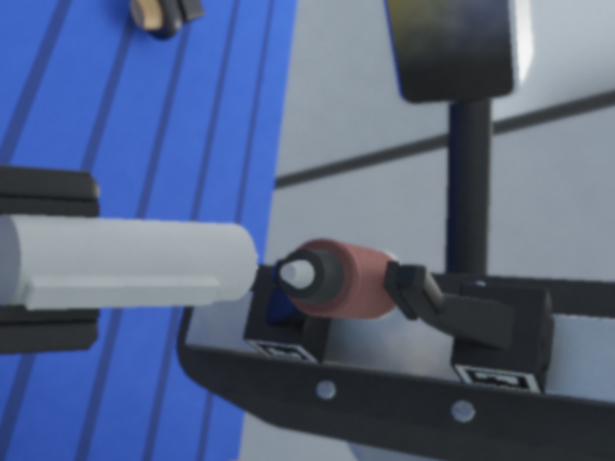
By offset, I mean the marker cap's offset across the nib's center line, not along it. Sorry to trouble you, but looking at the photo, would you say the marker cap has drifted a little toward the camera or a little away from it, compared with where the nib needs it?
away
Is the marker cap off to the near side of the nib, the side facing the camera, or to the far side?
far
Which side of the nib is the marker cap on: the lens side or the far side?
the far side
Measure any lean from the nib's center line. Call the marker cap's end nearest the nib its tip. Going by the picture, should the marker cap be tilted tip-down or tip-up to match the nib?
tip-down
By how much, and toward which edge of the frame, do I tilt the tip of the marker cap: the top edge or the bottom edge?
6° toward the bottom edge
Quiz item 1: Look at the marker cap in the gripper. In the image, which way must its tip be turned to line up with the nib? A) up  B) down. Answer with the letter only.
B
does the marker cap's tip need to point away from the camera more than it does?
yes
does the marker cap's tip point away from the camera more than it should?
no
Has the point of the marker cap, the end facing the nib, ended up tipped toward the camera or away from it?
Toward the camera
